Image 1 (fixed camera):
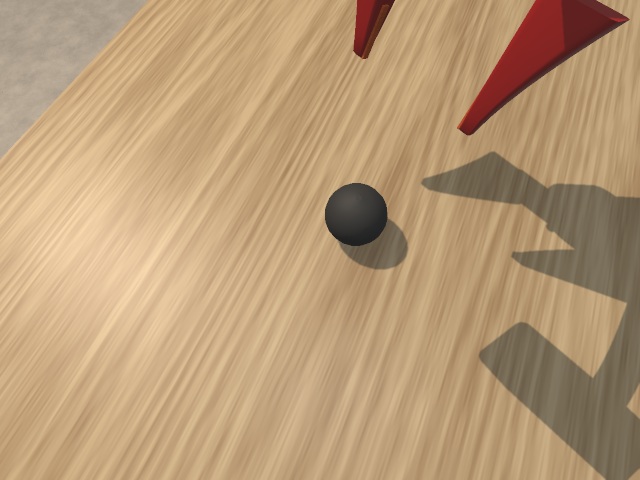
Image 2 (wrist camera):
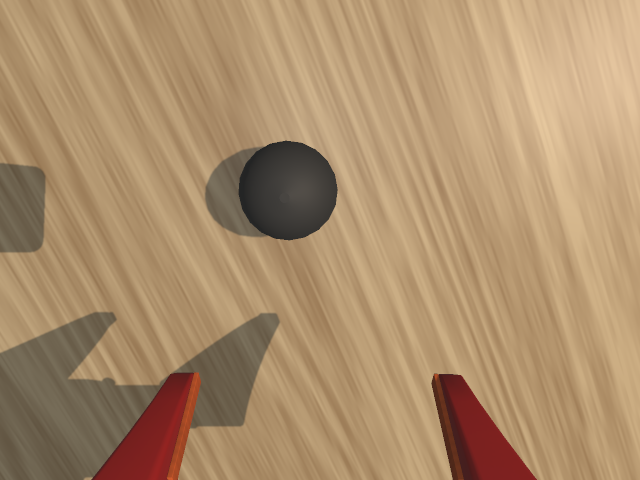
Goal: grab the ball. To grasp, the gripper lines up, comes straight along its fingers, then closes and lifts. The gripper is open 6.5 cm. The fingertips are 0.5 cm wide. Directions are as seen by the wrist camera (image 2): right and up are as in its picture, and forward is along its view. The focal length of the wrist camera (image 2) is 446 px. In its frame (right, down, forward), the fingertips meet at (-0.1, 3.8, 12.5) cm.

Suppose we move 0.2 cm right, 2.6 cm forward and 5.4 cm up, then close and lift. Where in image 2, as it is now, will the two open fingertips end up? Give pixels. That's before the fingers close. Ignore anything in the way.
(227, 193) and (419, 195)

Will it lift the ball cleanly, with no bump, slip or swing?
No

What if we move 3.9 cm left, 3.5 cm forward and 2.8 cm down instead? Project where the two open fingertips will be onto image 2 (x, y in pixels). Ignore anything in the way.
(115, 425) and (297, 426)

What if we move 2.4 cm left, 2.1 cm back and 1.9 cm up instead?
(75, 323) and (353, 325)

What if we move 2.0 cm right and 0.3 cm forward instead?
(272, 373) and (499, 375)

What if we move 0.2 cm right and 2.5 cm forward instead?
(225, 353) and (418, 354)

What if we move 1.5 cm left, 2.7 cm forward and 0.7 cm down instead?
(178, 373) and (369, 374)

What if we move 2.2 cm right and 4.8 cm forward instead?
(290, 337) and (458, 338)
